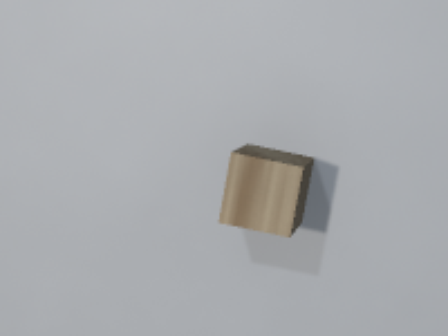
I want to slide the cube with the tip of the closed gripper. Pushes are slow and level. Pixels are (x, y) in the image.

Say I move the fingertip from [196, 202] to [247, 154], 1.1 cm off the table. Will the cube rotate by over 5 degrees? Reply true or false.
true
